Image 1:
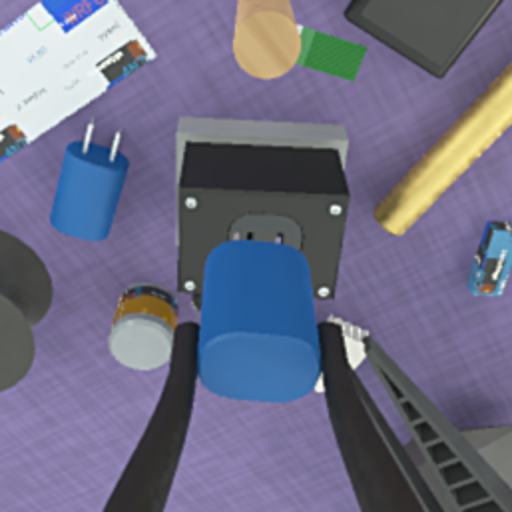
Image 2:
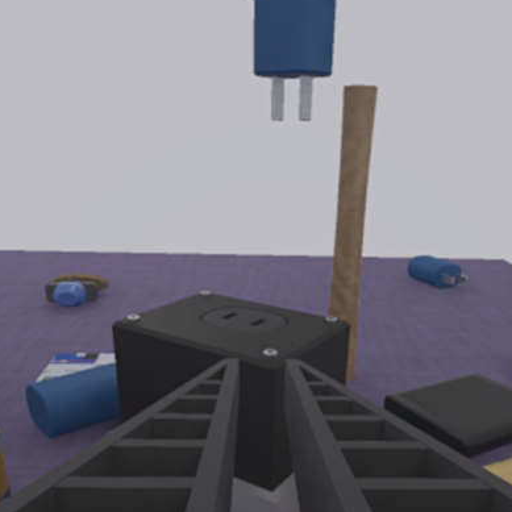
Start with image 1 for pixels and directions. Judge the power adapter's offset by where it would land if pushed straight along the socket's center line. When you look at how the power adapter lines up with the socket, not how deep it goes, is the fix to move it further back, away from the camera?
Yes

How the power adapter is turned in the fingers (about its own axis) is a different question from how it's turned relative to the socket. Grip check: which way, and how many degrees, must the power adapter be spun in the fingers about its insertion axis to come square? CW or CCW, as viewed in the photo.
CCW 7°

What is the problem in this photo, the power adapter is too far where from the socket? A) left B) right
A

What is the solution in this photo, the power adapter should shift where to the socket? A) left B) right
B
